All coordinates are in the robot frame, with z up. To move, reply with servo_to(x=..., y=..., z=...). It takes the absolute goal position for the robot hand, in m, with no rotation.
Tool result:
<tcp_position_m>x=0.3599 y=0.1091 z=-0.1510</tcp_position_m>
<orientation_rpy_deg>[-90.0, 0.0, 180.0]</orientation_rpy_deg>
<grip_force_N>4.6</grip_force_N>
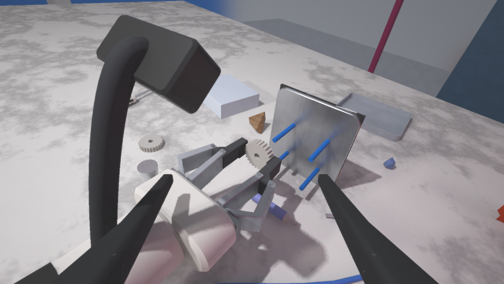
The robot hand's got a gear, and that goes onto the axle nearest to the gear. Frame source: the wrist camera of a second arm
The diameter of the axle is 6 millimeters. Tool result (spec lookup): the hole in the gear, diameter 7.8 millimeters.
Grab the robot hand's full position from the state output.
x=0.3599 y=0.1091 z=-0.1510
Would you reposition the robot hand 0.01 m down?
servo_to(x=0.3599, y=0.1091, z=-0.1610)
